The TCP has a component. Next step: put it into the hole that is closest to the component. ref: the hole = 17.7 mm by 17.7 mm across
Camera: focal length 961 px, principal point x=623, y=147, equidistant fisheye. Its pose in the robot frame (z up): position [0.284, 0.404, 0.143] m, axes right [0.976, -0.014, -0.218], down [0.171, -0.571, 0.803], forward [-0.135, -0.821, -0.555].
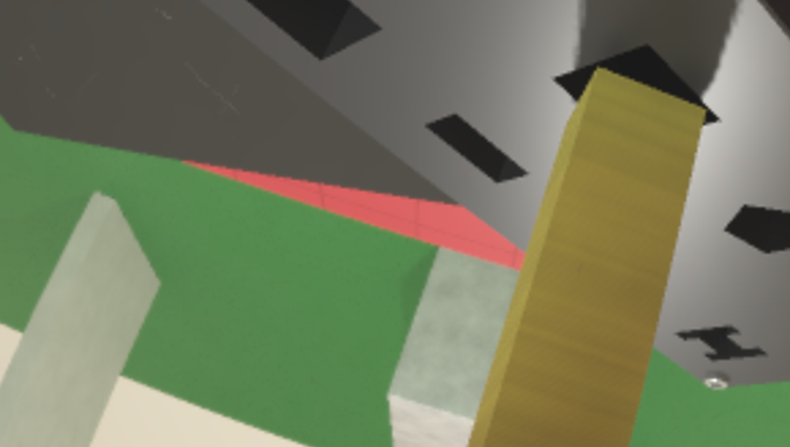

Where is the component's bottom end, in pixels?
x=634, y=115

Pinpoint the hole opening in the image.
x=636, y=99

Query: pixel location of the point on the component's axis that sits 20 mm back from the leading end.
x=600, y=237

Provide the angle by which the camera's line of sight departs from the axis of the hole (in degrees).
53°

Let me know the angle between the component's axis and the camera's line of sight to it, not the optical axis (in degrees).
56°

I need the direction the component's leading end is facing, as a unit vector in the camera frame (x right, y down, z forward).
[0.22, -0.82, 0.53]

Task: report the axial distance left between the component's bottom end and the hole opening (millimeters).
2.1 mm

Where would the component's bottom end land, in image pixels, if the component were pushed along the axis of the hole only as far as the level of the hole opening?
x=637, y=103

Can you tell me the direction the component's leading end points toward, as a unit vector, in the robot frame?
[0.01, 0.03, -1.00]

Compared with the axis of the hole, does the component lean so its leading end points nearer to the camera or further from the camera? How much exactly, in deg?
Nearer, 2°

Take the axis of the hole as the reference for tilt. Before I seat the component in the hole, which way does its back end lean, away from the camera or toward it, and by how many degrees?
Away from the camera, by 2 degrees.

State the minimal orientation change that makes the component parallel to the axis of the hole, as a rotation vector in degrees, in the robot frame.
[-2, 0, 0]

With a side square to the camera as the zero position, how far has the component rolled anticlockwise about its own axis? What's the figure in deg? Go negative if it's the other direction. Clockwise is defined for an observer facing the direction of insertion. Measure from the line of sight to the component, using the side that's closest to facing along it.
-11

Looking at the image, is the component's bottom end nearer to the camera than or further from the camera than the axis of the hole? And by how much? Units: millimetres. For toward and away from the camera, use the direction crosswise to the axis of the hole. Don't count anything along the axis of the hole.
Further, 1.0 mm

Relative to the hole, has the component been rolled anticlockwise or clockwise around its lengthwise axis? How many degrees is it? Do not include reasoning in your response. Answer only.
Anticlockwise, 32°

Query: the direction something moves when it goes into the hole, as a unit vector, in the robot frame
[0.00, 0.00, -1.00]
